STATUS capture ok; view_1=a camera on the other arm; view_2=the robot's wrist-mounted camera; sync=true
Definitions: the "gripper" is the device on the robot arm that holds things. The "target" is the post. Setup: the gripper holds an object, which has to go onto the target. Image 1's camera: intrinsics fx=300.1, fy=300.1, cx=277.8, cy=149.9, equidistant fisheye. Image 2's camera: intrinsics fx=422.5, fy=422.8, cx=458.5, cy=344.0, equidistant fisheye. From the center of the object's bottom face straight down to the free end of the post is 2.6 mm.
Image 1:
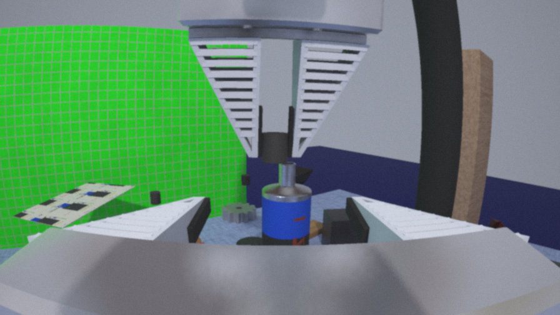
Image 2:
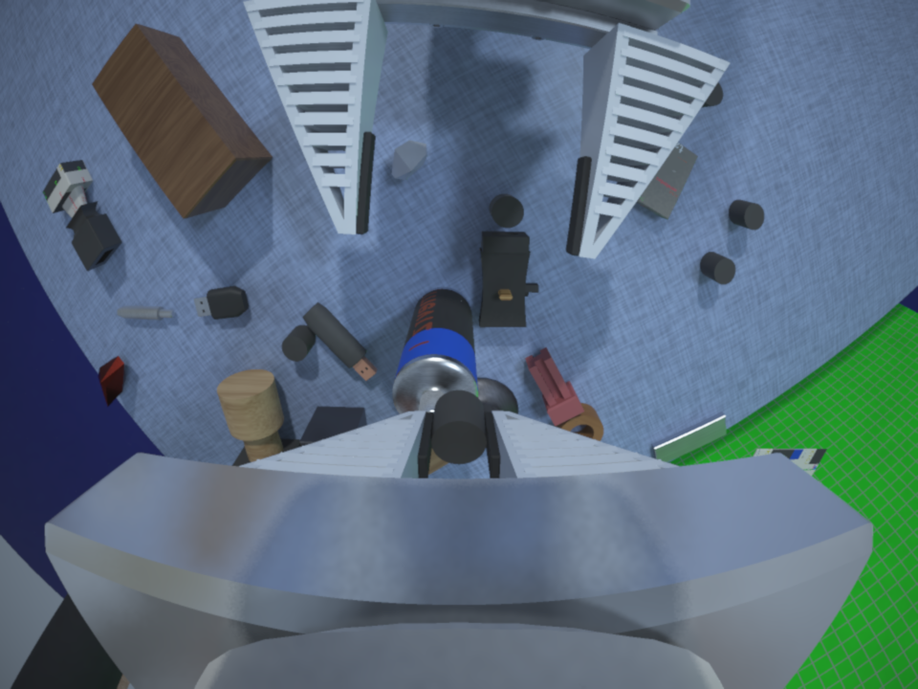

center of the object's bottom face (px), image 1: (274, 161)
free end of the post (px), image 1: (287, 163)
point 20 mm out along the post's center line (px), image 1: (288, 131)
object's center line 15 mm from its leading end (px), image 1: (275, 136)
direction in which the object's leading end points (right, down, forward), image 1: [-0.02, 0.99, 0.15]
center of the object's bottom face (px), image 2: (459, 410)
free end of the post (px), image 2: (432, 424)
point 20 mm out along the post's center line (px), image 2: (428, 463)
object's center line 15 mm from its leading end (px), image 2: (459, 439)
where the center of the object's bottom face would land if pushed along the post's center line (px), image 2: (459, 406)
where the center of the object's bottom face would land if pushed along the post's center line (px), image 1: (274, 165)
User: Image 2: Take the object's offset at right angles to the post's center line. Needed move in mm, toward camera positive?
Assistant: -7.5 mm
